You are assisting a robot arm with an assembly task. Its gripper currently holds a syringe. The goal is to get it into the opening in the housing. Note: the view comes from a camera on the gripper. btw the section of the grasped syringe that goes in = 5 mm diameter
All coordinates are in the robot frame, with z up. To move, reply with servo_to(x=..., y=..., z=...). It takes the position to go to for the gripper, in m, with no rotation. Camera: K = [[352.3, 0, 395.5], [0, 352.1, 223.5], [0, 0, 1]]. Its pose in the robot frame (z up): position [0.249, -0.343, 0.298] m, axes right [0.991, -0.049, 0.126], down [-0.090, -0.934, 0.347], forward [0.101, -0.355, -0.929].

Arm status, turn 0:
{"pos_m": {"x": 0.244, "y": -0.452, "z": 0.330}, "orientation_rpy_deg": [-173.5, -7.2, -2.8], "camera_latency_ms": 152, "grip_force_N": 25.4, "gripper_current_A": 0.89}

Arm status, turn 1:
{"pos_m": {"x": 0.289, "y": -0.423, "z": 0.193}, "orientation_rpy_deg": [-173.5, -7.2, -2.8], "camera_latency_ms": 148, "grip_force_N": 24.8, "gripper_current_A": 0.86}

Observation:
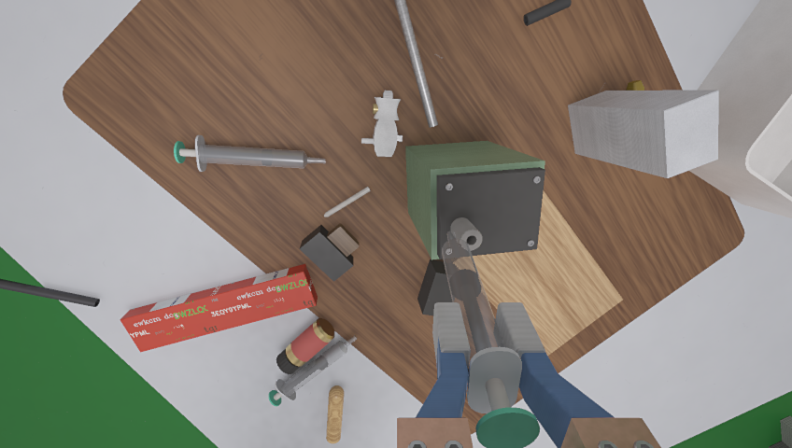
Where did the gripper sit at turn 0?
{"x": 0.244, "y": -0.452, "z": 0.330}
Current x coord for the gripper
0.289
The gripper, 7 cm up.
servo_to(x=0.289, y=-0.423, z=0.263)
